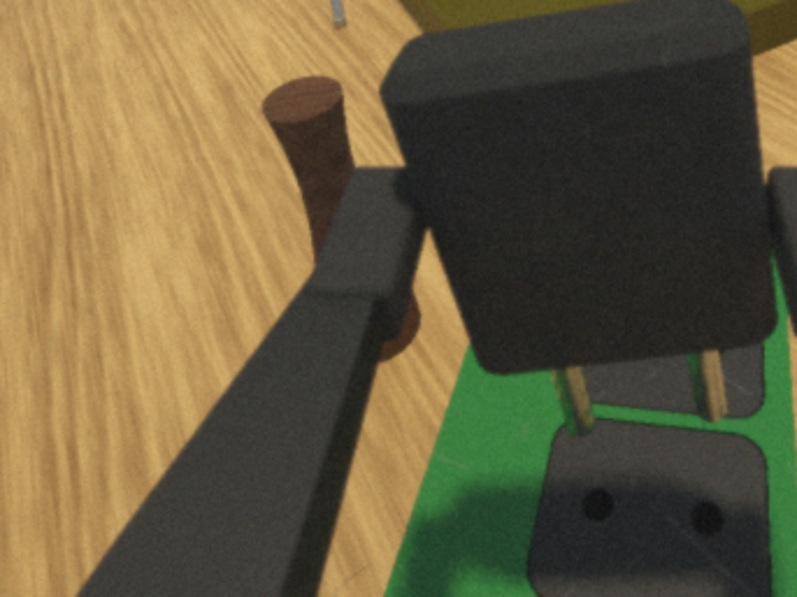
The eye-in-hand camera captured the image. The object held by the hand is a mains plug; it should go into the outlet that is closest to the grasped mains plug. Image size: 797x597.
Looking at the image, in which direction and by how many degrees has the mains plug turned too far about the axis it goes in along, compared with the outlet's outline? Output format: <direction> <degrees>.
counterclockwise 9
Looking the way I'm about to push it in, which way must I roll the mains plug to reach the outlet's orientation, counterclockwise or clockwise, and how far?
Clockwise, 9°.
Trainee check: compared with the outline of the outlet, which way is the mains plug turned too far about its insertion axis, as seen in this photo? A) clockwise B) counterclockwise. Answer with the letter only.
B
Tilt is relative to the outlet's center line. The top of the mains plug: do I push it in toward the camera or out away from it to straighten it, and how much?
In toward the camera, 4 degrees
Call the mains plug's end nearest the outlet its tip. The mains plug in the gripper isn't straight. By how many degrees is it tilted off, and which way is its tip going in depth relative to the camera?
4°, tip toward the camera
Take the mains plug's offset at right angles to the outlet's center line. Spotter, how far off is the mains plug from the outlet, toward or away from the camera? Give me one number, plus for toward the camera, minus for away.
+4.3 mm
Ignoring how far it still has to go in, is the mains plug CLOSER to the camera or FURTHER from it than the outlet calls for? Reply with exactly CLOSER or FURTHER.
CLOSER
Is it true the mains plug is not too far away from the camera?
Yes
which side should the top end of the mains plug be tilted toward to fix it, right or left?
right
